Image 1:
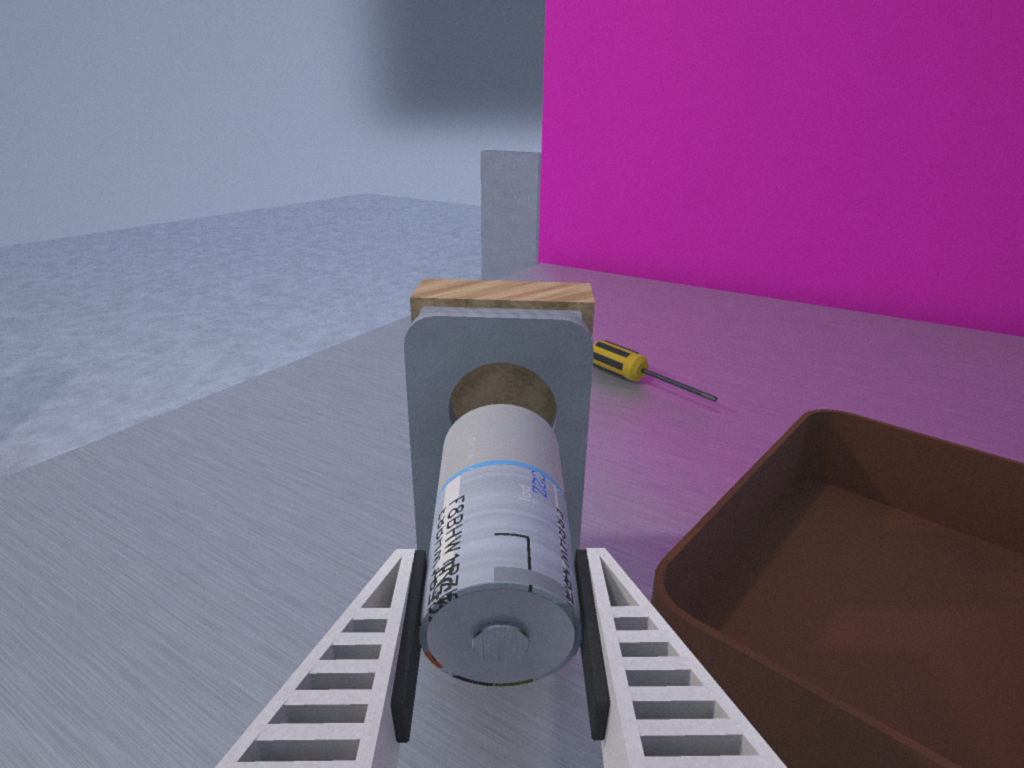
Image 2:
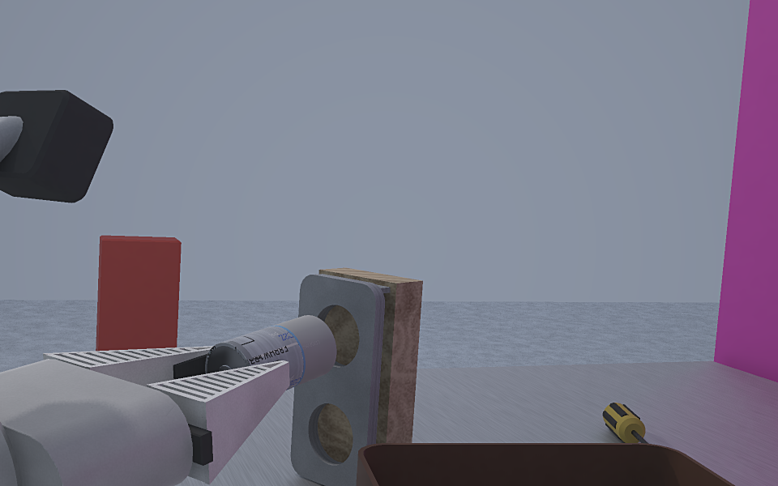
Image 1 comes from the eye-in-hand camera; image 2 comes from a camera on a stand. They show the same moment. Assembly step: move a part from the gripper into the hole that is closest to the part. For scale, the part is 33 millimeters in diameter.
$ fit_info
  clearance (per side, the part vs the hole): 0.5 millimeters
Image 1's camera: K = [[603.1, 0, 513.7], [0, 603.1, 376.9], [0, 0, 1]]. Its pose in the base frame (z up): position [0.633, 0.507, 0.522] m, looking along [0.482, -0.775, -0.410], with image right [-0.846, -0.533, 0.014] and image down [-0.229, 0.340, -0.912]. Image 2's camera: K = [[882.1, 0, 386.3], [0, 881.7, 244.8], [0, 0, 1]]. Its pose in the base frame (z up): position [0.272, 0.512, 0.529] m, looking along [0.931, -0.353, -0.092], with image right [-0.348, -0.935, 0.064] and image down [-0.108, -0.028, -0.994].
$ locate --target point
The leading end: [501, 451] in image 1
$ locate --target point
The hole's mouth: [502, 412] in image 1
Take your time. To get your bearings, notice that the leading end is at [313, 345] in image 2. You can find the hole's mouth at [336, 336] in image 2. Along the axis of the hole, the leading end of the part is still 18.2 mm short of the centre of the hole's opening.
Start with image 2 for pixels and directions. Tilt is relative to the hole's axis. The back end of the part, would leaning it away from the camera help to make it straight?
Yes
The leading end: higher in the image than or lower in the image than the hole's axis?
Lower
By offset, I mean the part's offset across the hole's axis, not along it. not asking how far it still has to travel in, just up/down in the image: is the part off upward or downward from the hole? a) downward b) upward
a
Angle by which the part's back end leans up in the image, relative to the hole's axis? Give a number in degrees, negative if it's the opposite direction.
-7.5
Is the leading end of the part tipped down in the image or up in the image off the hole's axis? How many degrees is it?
Up, 7.5°
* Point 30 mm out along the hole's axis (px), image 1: [495, 464]
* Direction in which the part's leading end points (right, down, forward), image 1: [-0.02, -0.51, 0.86]
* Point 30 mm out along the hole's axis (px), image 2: [296, 342]
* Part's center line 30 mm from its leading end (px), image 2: [273, 359]
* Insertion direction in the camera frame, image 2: [0.64, -0.03, 0.76]
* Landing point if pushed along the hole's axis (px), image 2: [336, 341]
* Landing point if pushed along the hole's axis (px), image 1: [505, 421]
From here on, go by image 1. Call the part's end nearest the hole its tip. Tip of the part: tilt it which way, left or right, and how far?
4.7° to the right
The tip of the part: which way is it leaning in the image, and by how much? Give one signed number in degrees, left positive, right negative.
4.7°
